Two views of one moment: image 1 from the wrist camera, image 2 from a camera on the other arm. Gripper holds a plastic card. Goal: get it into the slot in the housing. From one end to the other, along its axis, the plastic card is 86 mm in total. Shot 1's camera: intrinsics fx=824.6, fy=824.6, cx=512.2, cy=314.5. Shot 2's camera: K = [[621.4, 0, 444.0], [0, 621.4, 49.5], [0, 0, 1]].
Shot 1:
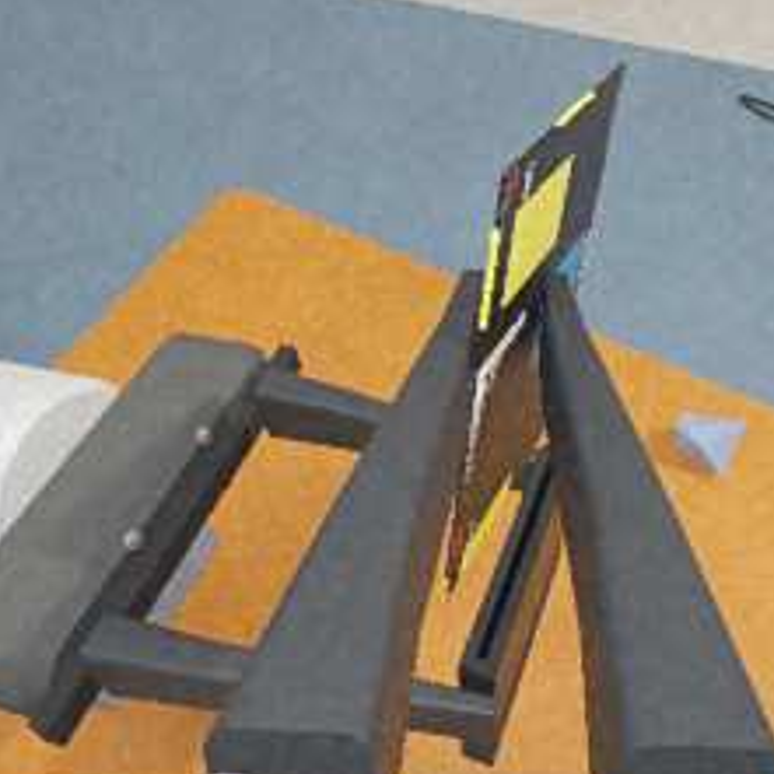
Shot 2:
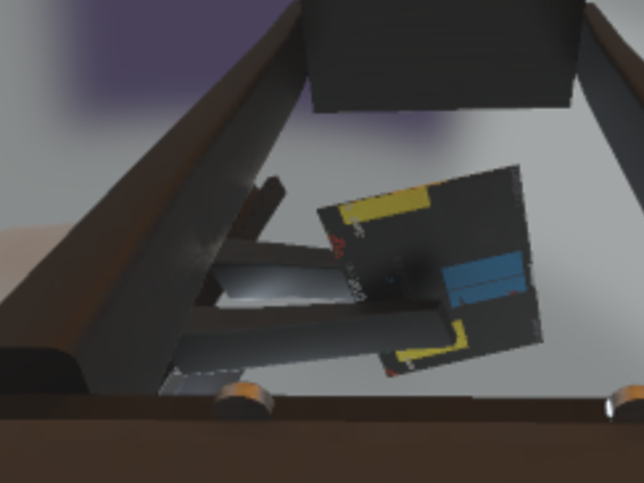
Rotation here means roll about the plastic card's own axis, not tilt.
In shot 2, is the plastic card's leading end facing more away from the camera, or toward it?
toward
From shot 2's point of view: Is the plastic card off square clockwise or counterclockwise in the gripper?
counterclockwise
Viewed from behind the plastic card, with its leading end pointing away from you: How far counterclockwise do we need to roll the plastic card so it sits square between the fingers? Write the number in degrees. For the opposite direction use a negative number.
21.0
